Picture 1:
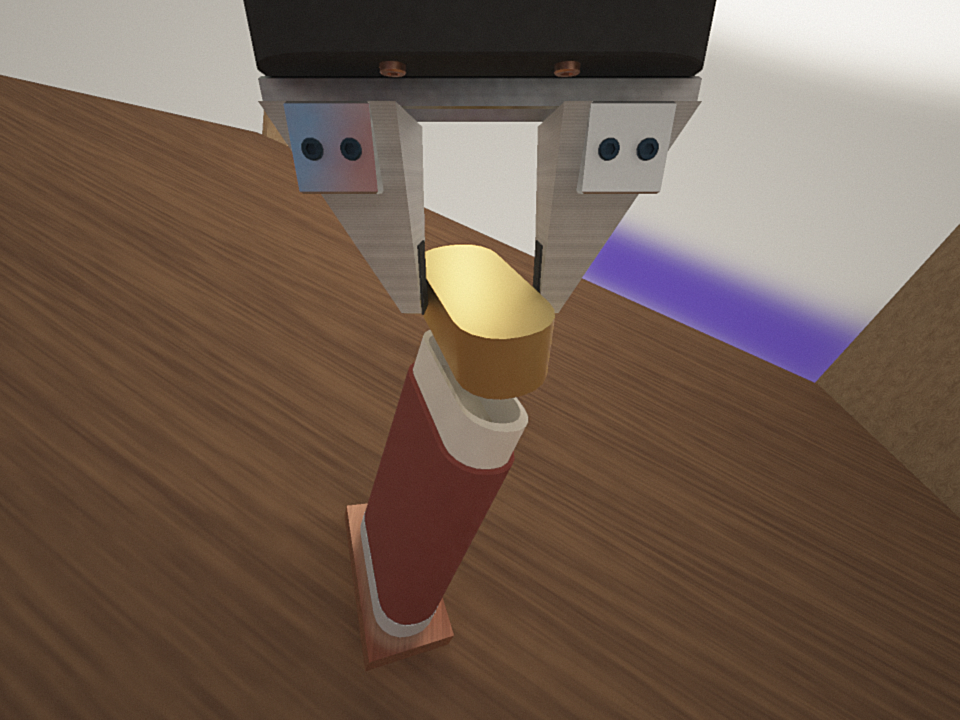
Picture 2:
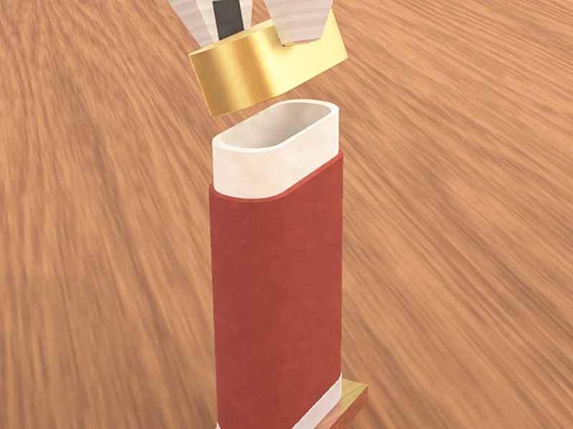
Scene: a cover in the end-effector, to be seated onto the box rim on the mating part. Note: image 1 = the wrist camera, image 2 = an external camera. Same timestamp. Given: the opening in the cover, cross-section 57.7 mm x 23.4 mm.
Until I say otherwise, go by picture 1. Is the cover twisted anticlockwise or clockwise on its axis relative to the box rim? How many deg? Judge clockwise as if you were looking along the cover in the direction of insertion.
clockwise, 1°
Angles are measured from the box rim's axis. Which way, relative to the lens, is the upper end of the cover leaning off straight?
Toward the lens
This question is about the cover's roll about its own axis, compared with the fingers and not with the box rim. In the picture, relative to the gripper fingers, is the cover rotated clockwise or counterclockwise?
It's rotated counterclockwise.
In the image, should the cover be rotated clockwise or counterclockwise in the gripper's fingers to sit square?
clockwise
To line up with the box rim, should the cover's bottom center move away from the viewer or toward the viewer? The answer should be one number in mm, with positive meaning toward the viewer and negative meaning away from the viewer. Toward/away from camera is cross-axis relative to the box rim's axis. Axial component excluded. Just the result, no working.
2.7
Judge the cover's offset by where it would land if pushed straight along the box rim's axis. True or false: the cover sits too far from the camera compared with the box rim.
True
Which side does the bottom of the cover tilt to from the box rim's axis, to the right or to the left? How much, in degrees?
right, 17°
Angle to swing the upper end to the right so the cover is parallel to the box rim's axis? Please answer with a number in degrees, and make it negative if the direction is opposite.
17
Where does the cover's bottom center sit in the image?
[478, 337]
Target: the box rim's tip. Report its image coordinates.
[471, 372]
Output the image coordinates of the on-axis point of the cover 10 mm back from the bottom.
[478, 310]
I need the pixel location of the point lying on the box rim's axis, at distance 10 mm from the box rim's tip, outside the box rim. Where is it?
[481, 346]
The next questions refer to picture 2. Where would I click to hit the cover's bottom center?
[282, 85]
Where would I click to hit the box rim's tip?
[278, 123]
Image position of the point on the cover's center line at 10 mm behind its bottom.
[271, 55]
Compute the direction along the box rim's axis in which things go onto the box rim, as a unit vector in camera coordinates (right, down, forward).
[0.01, 0.92, 0.39]
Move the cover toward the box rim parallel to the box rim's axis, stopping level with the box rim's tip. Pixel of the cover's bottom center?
[282, 120]
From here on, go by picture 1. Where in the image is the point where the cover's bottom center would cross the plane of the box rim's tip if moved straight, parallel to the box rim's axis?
[466, 366]
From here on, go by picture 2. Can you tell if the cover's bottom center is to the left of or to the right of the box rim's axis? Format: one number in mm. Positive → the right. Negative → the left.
1.4
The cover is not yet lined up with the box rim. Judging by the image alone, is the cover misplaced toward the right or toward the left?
Toward the right
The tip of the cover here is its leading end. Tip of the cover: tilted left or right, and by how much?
Right by 19°
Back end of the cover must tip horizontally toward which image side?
Right
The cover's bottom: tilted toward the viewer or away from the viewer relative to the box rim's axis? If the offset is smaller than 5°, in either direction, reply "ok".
toward
